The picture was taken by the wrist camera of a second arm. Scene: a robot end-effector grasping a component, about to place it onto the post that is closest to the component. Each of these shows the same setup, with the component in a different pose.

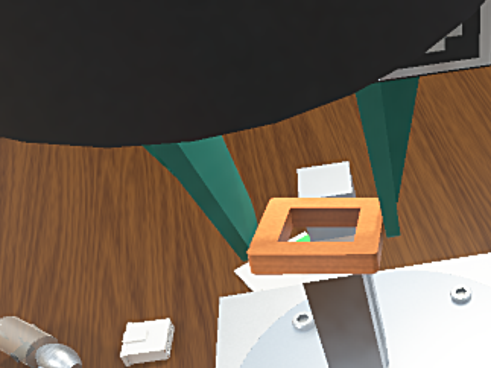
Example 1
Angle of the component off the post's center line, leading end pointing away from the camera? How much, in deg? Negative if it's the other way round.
-12
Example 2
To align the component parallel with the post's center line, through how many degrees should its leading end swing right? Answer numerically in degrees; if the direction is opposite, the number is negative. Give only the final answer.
7
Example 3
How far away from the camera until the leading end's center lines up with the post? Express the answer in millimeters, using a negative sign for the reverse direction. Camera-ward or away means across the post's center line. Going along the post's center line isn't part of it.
0
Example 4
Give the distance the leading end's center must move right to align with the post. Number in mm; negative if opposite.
1
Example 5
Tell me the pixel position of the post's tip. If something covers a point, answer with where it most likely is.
(330,258)

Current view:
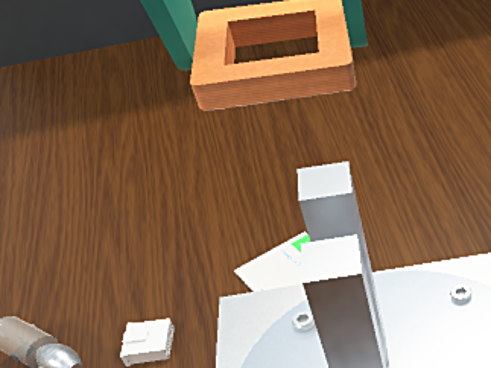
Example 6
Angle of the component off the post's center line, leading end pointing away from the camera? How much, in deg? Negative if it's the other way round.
0
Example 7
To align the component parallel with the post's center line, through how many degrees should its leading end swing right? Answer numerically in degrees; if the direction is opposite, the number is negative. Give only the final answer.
0
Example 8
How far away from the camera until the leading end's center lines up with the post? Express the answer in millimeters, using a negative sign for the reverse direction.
0
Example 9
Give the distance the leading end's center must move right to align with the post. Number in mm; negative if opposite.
0
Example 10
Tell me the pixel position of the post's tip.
(330,258)

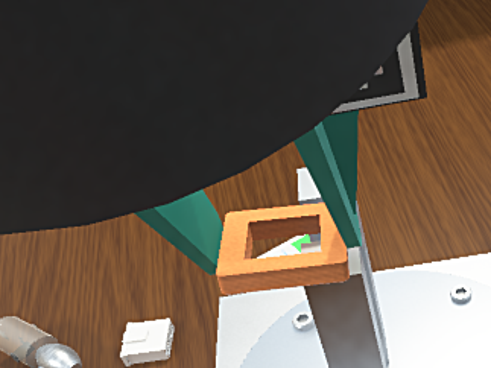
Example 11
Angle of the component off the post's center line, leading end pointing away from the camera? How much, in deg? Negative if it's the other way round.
-9
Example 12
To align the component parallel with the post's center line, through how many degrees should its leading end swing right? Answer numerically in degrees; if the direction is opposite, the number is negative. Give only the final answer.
5
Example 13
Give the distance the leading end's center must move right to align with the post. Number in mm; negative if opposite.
7
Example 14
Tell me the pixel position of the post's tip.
(330,258)
